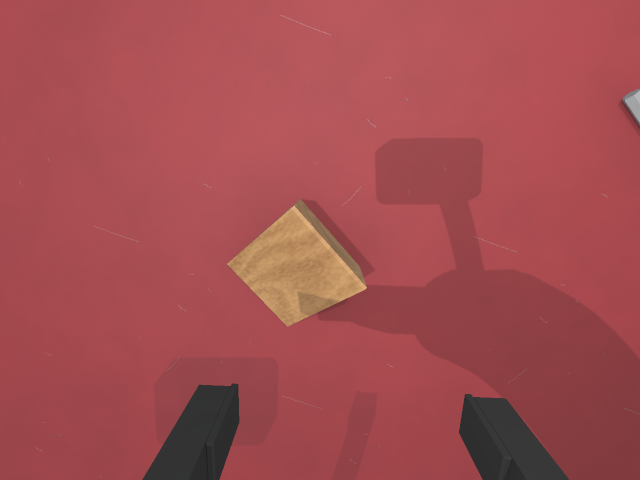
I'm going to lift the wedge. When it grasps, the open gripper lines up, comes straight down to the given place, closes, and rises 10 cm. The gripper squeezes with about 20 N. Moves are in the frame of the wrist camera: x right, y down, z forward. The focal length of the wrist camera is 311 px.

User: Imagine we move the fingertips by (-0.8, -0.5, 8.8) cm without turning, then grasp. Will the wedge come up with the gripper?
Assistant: No

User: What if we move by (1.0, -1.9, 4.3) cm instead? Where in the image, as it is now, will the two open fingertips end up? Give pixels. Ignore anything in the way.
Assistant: (284, 312) and (439, 318)

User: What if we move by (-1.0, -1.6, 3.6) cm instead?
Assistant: (237, 321) and (399, 328)

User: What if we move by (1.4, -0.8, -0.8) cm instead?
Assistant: (279, 389) and (520, 400)

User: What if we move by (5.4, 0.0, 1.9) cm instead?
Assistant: (393, 376) and (581, 385)

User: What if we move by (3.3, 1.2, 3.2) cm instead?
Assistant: (336, 392) and (504, 399)

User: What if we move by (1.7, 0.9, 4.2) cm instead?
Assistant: (301, 375) and (458, 382)

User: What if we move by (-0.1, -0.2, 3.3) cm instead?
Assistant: (257, 358) and (423, 365)

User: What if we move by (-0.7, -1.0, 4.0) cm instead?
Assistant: (247, 332) and (405, 339)
